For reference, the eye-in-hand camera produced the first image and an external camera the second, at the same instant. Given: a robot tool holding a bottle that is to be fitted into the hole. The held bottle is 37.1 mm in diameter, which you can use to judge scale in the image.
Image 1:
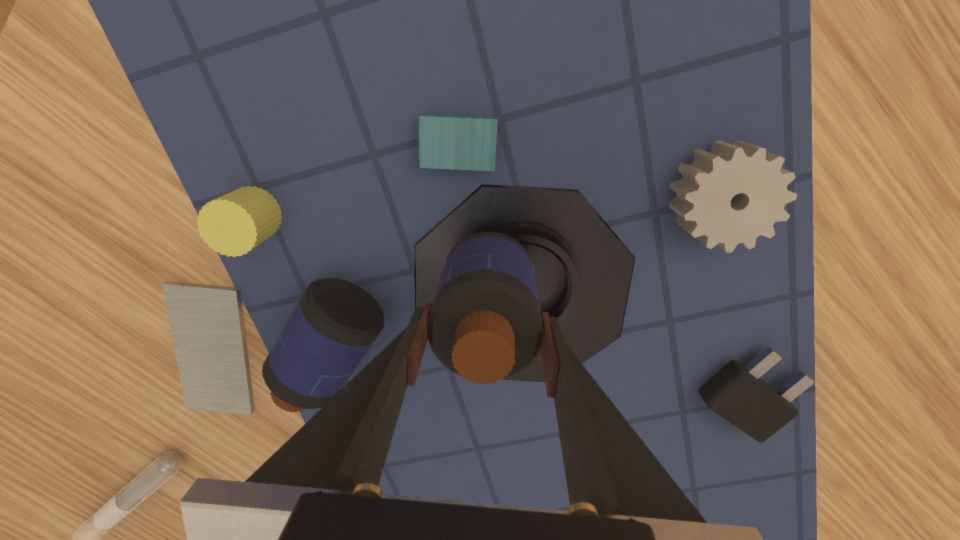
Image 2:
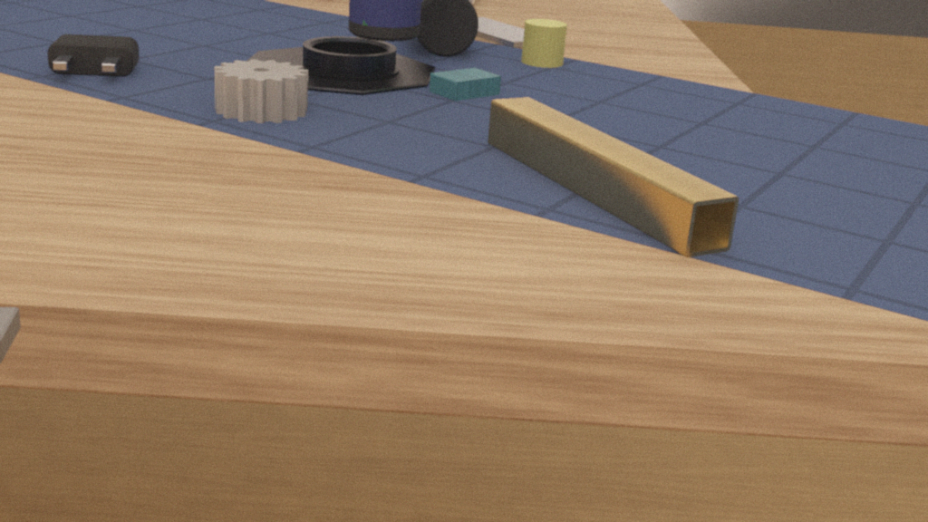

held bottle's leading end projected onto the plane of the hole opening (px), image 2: (383, 47)
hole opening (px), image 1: (522, 288)
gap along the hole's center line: 6.5 mm
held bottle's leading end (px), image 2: (383, 34)
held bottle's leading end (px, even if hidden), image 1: (488, 272)
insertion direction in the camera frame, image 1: [0.05, -0.38, 0.92]
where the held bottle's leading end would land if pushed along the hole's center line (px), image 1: (489, 266)
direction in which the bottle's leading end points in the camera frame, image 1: [0.05, -0.38, 0.92]
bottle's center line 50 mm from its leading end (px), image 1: (484, 336)
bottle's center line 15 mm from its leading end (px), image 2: (385, 5)
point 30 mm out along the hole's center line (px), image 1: (525, 323)
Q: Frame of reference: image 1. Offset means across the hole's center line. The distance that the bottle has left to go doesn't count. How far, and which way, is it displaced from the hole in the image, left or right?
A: 14.0 mm left
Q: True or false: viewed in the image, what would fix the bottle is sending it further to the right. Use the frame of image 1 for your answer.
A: True
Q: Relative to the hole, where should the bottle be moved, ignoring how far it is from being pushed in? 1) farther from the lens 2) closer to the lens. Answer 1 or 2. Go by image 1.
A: 1
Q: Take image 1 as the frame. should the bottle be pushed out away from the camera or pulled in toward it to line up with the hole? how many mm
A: pushed out away from the camera, 10.5 mm
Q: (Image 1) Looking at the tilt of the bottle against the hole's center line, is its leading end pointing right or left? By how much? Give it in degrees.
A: 0 degrees
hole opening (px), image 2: (349, 45)
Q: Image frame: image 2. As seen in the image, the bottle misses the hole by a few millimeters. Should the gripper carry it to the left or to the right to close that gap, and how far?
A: To the left, 17.4 mm
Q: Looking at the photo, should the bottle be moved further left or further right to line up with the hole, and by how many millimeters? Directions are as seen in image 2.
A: Further left, 17.4 mm
